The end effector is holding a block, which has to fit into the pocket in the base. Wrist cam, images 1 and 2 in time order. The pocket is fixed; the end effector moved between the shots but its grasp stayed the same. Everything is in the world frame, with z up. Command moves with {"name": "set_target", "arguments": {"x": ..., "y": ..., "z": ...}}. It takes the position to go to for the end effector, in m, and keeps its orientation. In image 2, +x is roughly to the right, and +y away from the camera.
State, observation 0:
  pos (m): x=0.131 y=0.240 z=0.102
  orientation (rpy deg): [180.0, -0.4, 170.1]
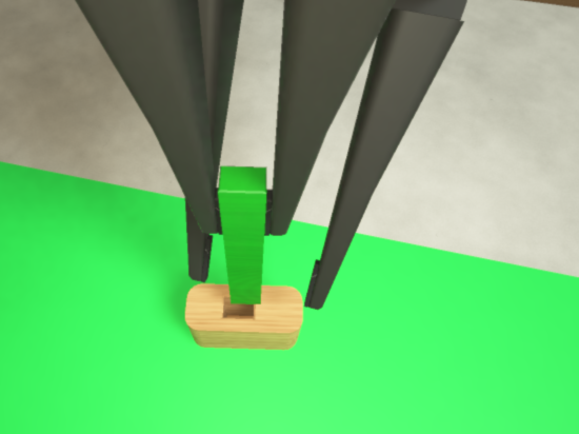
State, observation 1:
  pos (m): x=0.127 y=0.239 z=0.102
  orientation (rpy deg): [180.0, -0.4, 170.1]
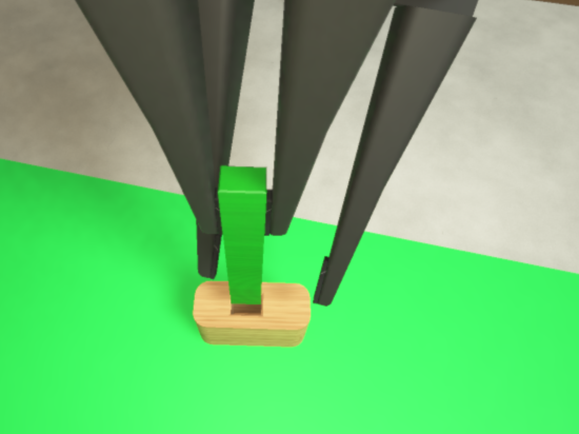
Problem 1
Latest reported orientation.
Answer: [180.0, -0.4, 170.1]
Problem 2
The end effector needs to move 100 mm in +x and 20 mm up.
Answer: {"name": "set_target", "arguments": {"x": 0.227, "y": 0.239, "z": 0.122}}
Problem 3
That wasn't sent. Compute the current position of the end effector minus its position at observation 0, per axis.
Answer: x=-0.004 y=-0.001 z=0.000
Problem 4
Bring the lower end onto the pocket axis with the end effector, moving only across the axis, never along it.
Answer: {"name": "set_target", "arguments": {"x": 0.127, "y": 0.239, "z": 0.102}}
